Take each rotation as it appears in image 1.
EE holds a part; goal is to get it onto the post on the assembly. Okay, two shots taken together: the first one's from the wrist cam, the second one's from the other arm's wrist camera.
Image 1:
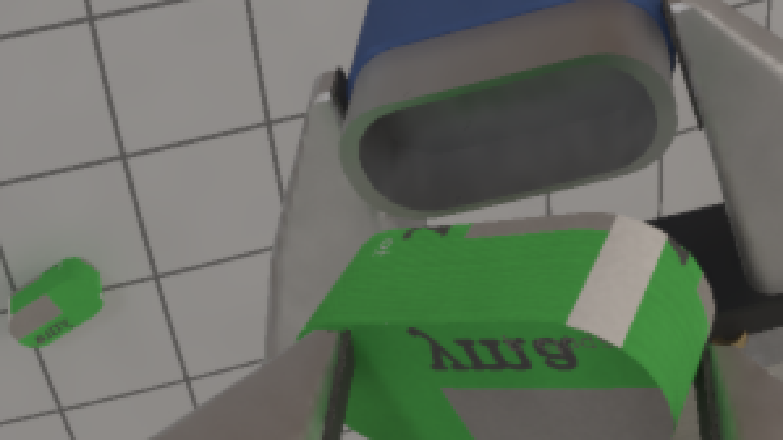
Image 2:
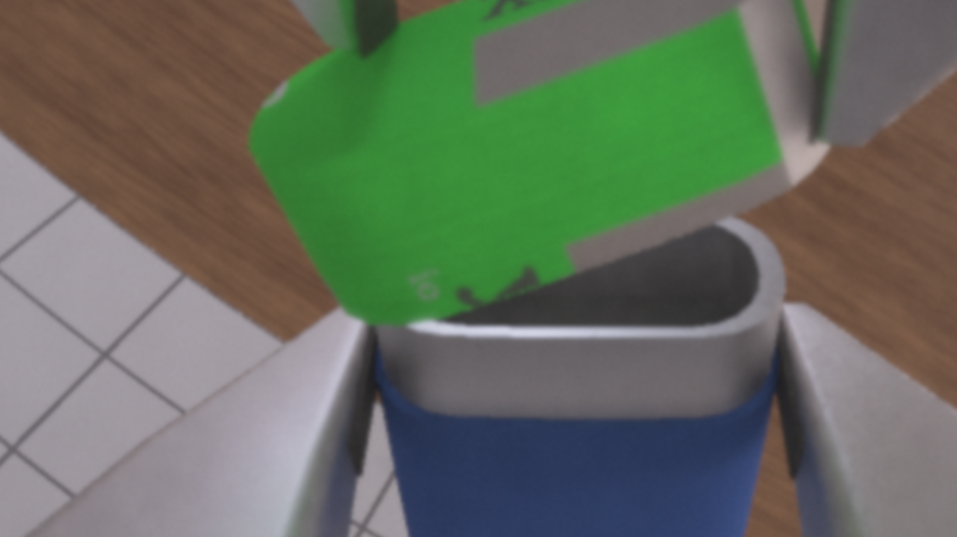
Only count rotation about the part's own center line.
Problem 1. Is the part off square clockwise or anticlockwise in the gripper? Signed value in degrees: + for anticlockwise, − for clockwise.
+27
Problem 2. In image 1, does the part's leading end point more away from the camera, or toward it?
Away
